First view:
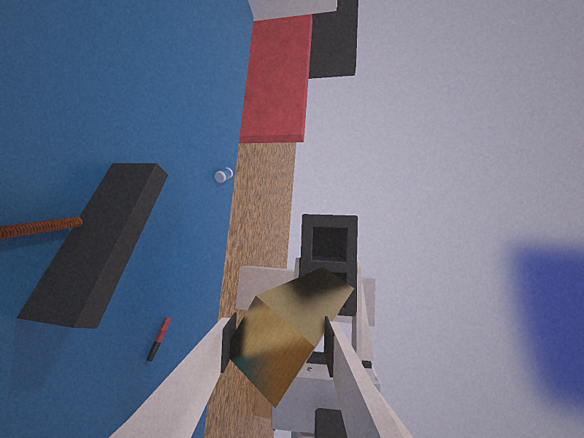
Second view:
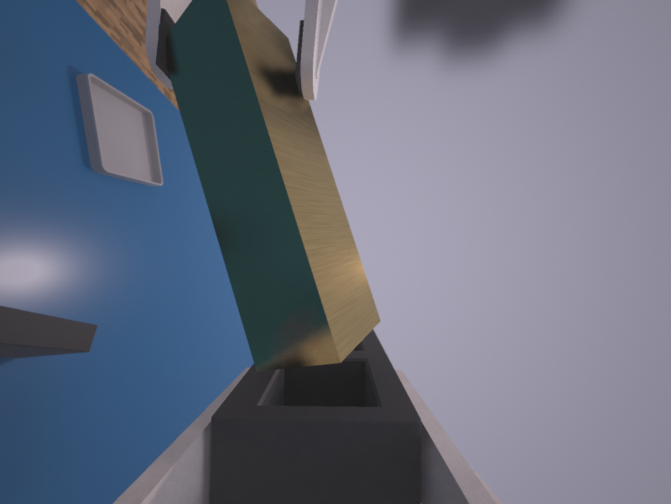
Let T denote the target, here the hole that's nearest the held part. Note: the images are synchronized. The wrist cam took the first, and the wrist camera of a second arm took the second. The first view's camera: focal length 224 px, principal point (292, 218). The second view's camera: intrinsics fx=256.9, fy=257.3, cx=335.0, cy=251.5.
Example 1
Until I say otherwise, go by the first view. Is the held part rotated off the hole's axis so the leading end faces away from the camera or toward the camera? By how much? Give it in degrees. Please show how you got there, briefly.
Leading end at (329, 292)
50 mm back along its center line: (314, 304)
If it were straight, that would be at (334, 308)
The difference has a component of 7.9 px toward the camera
At about 1.24 px/mm, that's 7.9 / 1.24 = 6.4 mm
Its tail end leans asin(6.4 / 50) = 7° that way, so its leading end points away from the camera
Answer: away, 7 degrees
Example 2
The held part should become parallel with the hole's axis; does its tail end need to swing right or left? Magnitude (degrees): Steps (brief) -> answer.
Leading end at (329, 292)
50 mm back along its center line: (314, 304)
If it were straight, that would be at (334, 308)
The difference has a component of 17.5 px left
At about 1.21 px/mm, that's 17.5 / 1.21 = 14.5 mm
Its tail end leans asin(14.5 / 50) = 17° that way, so its leading end points right
Answer: right, 17 degrees
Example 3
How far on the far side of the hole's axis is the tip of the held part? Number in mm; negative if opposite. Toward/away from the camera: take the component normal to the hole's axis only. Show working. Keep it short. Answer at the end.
The first view: leading end at (329, 292), hole at (328, 289)
The second view: leading end at (323, 344), hole at (322, 377)
Let g be the gap along the axis, d the offset away from the first view's camera, and s the offset to the right in the first view
s ≈ 0.2 mm
In the first view it looks 2.5 mm out along the axis: 0.26 g + 0.97 d = 2.5
In the second view it looks 11.7 mm out along the axis: 0.91 g - 0.4 d + 0.11 s = 11.7
Solving: g = 12.5 mm, d = -0.8 mm
Answer: -0.8
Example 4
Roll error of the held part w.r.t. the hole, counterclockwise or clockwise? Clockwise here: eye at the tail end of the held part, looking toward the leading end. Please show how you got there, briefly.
Across its leading end, its midline runs from (314, 281) to (344, 303)
Matched to the hole, that would run from (312, 289) to (347, 294)
So it's rolled about 29° clockwise
Answer: clockwise
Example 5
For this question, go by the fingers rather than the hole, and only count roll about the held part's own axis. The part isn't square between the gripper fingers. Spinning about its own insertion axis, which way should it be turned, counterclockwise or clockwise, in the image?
counterclockwise
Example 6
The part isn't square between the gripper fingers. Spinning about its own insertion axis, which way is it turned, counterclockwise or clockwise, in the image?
clockwise
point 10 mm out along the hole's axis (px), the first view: (329, 292)
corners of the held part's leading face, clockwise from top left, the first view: (323, 266), (354, 288), (335, 318), (305, 295)
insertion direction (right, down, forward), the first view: [0.08, 0.05, 1.00]
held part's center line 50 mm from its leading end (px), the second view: (285, 225)
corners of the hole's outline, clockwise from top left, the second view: (284, 358), (365, 359), (378, 405), (260, 403)
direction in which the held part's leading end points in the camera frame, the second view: [0.31, 0.95, -0.06]
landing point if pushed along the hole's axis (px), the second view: (322, 376)
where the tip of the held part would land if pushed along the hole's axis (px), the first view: (328, 289)
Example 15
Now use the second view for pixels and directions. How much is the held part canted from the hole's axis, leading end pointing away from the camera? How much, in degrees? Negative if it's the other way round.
-3
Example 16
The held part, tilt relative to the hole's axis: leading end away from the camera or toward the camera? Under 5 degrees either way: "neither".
neither
